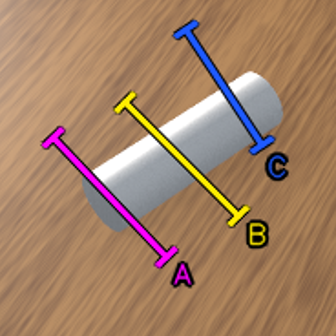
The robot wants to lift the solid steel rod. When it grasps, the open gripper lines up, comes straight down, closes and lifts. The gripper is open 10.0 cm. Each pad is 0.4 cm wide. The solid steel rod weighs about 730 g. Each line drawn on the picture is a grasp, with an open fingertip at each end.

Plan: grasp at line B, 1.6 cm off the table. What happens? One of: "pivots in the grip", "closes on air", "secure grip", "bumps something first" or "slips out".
secure grip
